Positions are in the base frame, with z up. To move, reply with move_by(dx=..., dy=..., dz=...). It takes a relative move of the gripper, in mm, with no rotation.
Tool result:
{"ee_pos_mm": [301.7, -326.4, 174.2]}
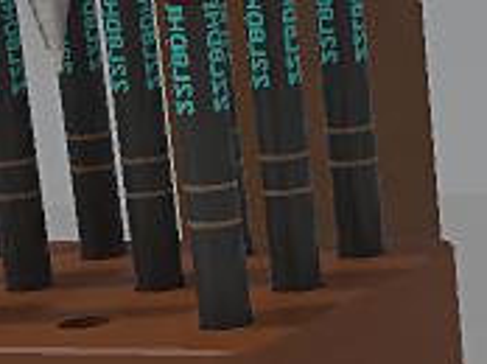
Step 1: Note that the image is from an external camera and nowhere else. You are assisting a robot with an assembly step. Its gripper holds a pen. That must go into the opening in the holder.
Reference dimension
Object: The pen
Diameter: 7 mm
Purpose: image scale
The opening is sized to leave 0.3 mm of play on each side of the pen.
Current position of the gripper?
[301.7, -326.4, 174.2]
